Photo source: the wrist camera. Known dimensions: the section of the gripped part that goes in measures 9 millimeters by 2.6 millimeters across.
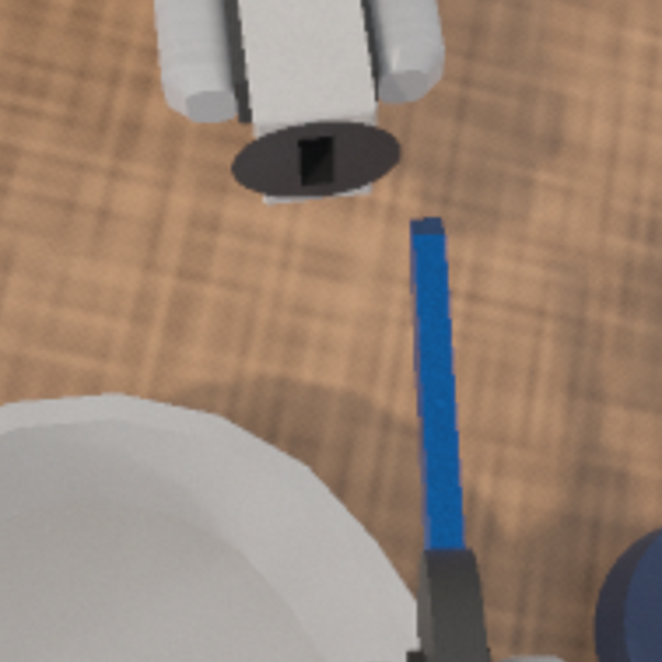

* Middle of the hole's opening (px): [317, 161]
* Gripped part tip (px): [425, 225]
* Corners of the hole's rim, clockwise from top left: [298, 138], [334, 135], [335, 182], [301, 186]
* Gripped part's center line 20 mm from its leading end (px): [438, 455]
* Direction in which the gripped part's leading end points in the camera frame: [-0.06, -0.92, 0.39]
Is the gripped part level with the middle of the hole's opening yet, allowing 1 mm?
No
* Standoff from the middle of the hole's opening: 8.9 mm
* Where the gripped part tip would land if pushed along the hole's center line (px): [410, 130]
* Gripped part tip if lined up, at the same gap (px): [329, 254]
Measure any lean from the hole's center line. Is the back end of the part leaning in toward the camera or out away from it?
toward
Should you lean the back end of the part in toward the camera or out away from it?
away
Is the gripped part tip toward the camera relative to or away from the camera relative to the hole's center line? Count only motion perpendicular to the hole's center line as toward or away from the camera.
Toward
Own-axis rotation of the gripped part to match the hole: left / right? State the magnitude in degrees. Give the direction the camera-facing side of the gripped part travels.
0°
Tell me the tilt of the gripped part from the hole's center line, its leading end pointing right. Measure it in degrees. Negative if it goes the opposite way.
+5
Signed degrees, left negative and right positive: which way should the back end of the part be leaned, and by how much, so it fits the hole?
+5°
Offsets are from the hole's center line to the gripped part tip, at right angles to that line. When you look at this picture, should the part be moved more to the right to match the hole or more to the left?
left
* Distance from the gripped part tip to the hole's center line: 9.0 mm
